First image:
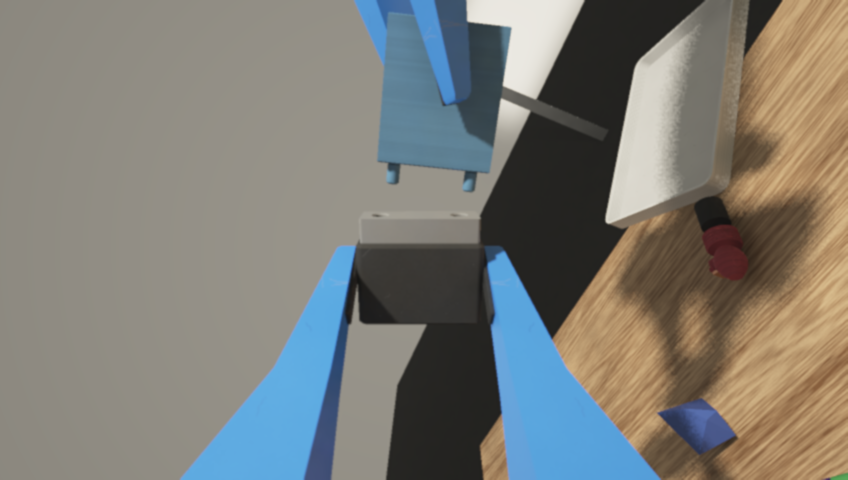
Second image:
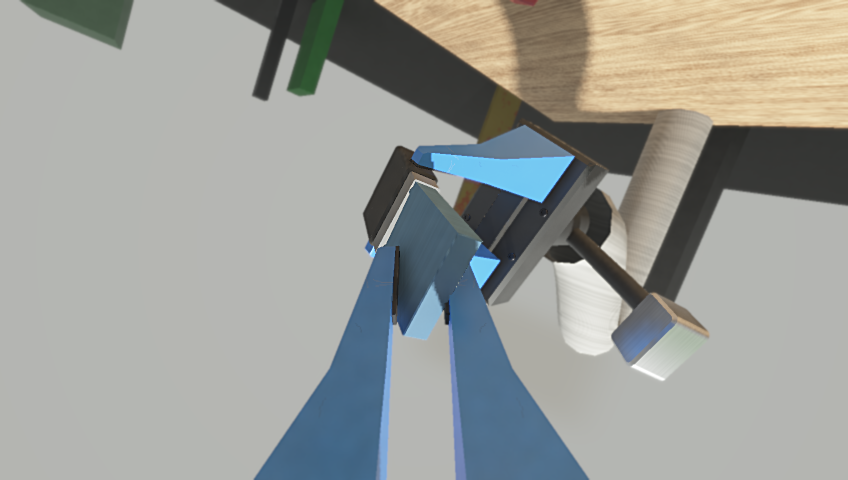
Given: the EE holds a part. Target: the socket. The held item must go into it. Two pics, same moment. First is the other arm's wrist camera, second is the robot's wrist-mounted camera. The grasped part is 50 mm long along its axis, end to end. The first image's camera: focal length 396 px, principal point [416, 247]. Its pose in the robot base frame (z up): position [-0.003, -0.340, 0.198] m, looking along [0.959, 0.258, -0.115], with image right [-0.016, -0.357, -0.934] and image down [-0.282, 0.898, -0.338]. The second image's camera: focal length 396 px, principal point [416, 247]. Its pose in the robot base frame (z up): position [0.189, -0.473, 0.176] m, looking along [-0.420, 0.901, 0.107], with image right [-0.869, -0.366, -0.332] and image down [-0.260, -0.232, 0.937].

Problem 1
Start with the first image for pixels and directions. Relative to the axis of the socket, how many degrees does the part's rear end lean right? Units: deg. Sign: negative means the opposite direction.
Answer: 6
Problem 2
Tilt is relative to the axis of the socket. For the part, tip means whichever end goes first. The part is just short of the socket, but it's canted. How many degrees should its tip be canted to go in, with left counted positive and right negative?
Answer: -6°
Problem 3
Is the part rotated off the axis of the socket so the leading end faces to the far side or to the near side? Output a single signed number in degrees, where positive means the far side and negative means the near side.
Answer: 0
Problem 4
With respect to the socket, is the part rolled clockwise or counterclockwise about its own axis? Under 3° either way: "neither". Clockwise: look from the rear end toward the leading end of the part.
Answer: neither
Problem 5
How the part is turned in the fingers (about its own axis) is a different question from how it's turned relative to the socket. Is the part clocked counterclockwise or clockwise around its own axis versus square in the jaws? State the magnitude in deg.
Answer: Clockwise, 27°
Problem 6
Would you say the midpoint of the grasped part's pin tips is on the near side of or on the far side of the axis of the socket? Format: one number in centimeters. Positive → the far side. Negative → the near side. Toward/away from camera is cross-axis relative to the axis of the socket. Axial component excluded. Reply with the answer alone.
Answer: 0.68
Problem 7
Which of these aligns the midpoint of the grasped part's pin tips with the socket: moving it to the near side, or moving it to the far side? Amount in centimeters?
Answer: Near side, 0.68 cm
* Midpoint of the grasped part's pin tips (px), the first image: [430, 187]
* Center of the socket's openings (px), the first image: [419, 214]
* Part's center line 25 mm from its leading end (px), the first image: [439, 109]
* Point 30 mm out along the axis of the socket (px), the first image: [419, 118]
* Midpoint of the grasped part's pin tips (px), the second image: [400, 220]
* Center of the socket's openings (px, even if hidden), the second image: [406, 222]
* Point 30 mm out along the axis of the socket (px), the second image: [423, 264]
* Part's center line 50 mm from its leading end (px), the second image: [441, 290]
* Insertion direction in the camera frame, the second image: [-0.22, -0.55, 0.80]
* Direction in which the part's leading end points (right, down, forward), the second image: [-0.27, -0.47, 0.84]
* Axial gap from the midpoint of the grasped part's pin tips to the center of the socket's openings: 0.80 cm
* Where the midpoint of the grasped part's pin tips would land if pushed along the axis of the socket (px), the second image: [396, 210]
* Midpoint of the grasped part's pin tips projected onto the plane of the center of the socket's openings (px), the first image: [430, 210]
